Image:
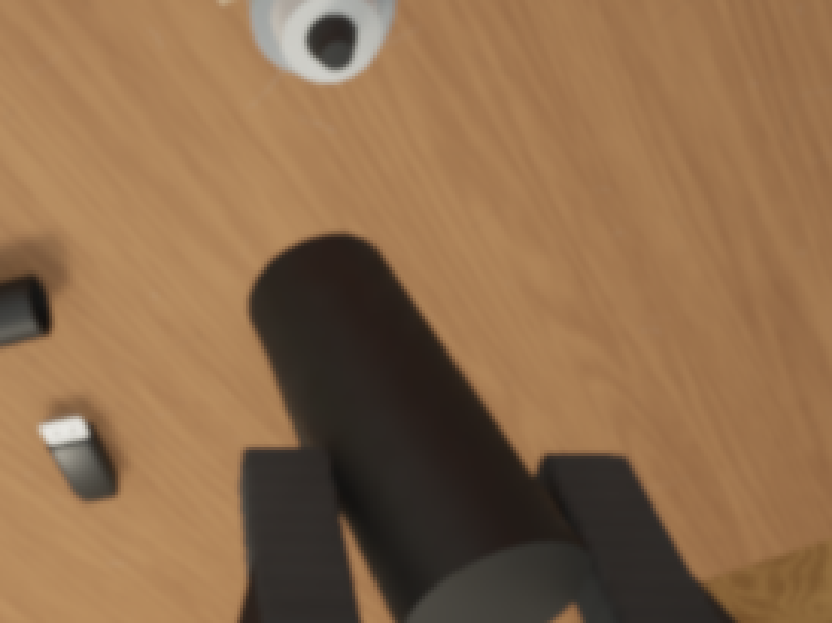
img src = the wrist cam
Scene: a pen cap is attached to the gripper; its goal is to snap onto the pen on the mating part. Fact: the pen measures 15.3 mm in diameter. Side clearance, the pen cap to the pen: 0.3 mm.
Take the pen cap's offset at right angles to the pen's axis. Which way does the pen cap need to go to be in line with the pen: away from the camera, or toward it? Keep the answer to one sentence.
It needs to go toward the camera.
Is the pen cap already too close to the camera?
No
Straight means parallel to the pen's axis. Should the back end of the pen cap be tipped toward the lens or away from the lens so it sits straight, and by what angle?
Toward the lens, 6.0°
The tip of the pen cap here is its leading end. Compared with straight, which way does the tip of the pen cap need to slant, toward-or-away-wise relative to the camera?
Away from the camera
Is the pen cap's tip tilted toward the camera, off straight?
Yes.
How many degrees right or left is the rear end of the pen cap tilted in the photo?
13.2° right.
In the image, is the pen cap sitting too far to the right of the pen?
No
